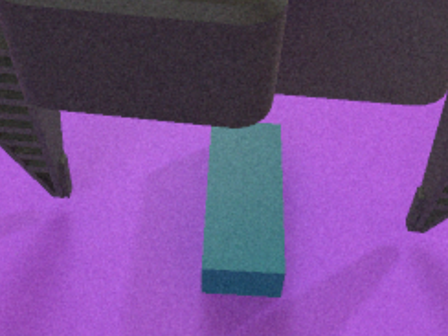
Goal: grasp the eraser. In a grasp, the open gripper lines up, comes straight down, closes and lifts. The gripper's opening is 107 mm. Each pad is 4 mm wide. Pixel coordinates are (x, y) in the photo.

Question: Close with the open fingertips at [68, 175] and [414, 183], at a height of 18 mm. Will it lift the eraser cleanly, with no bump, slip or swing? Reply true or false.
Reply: false
